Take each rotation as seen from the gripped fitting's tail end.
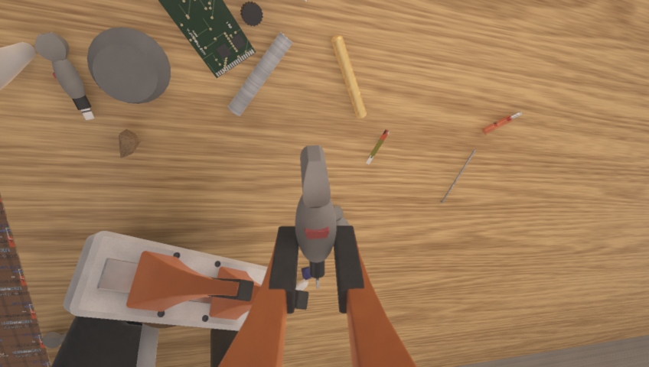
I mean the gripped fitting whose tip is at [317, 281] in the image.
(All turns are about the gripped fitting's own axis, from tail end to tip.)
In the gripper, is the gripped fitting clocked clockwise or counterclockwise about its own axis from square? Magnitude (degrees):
Counterclockwise, 4.0 degrees

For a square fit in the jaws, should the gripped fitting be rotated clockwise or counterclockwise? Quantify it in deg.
Clockwise, 4.0 degrees
